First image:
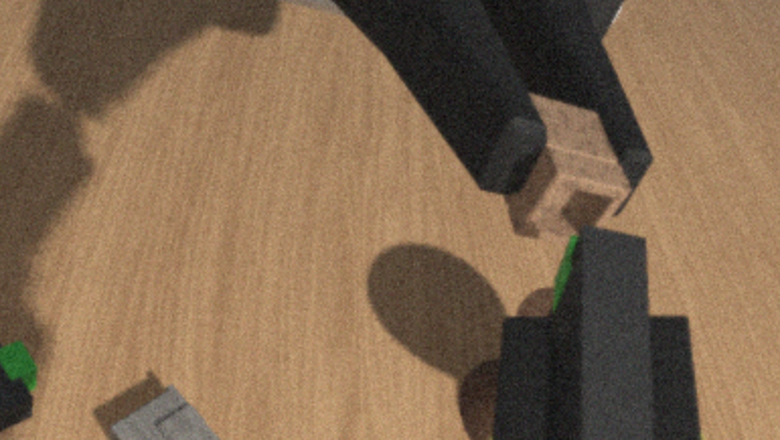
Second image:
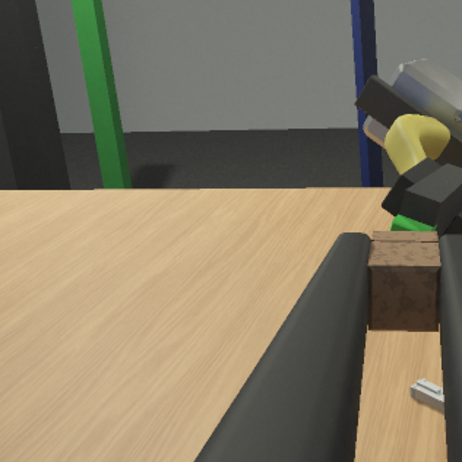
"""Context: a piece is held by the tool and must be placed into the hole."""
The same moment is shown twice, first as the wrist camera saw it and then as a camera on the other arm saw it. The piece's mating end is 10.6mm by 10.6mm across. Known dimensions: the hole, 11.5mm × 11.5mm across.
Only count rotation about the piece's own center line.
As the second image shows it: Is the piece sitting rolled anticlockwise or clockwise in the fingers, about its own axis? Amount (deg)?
Anticlockwise, 17°

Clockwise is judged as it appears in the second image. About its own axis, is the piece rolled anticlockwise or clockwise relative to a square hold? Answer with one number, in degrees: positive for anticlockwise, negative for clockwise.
17

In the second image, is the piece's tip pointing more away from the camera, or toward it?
Toward
